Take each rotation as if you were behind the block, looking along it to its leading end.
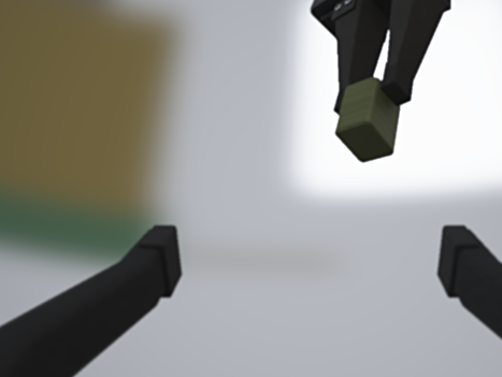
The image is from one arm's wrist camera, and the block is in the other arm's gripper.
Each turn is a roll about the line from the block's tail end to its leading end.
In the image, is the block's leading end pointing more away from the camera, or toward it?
toward
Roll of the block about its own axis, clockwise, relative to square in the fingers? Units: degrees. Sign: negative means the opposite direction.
-6
